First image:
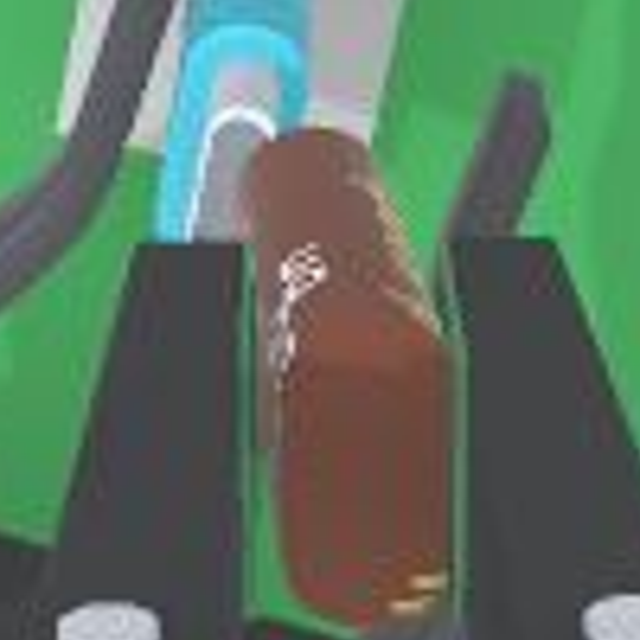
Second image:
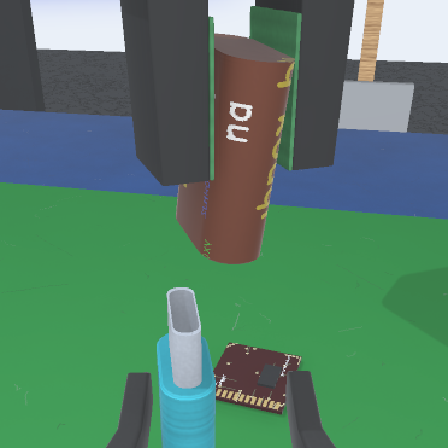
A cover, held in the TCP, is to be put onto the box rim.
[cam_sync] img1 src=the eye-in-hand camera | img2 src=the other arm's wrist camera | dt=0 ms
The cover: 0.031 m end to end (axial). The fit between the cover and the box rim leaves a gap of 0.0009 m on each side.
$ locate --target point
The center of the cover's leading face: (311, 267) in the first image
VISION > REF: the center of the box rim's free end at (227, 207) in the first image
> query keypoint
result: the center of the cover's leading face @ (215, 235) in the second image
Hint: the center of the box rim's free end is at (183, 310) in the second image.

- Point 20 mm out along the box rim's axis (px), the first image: (218, 313)
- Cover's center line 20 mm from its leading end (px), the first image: (346, 395)
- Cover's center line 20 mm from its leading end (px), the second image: (231, 118)
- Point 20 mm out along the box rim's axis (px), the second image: (180, 206)
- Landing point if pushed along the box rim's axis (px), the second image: (215, 301)
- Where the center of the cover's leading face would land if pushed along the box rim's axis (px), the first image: (311, 198)
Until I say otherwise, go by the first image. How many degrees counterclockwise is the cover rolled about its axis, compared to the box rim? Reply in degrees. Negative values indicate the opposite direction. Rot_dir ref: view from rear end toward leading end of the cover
12
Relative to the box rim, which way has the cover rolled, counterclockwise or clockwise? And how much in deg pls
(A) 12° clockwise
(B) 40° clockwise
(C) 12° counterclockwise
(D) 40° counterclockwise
C
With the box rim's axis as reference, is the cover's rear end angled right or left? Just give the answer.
Right
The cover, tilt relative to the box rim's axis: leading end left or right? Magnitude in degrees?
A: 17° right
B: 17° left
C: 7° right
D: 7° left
D
